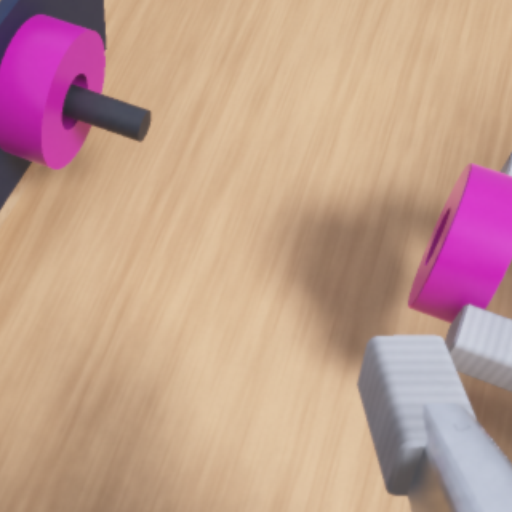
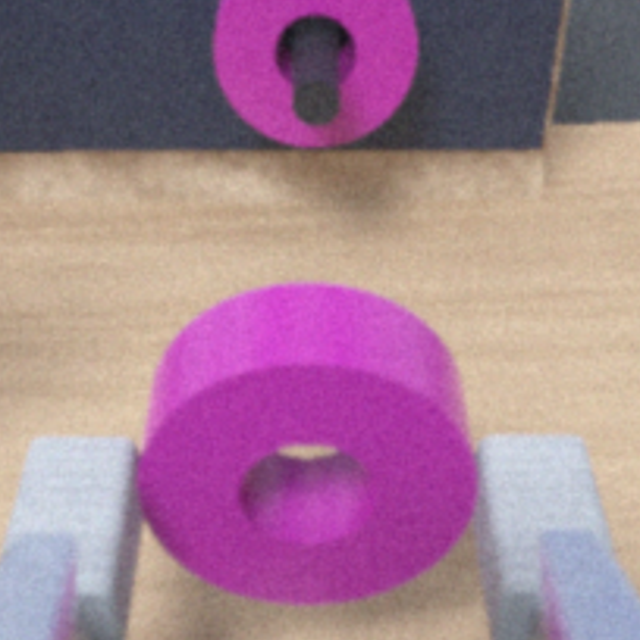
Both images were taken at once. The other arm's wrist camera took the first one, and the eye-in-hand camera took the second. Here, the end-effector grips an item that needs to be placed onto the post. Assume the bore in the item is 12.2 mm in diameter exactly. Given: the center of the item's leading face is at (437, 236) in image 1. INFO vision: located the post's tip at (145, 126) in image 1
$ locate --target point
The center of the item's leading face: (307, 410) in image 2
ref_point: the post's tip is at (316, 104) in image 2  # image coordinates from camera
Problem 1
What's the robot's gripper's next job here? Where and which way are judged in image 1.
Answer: It's lined up and straight, so guide it straight on.
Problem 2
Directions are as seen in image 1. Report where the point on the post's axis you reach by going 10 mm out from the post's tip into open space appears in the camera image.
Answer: (188, 141)
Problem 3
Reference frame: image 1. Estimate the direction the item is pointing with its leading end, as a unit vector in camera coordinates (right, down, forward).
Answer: [-0.91, -0.36, 0.19]
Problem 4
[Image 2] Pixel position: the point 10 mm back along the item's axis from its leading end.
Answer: (307, 483)
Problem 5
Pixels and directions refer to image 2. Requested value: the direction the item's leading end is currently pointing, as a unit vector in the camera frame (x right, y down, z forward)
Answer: [0.00, -0.67, 0.74]
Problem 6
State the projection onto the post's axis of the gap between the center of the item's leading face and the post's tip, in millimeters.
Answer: 63.6 mm
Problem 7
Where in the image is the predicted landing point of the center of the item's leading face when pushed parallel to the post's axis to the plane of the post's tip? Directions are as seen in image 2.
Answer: (306, 110)
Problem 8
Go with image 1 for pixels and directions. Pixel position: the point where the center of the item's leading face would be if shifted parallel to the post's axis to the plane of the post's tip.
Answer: (142, 133)
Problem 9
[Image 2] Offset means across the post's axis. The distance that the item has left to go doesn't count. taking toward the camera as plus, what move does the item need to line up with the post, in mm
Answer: +0.9 mm
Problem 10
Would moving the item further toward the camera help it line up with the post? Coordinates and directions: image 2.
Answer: Yes
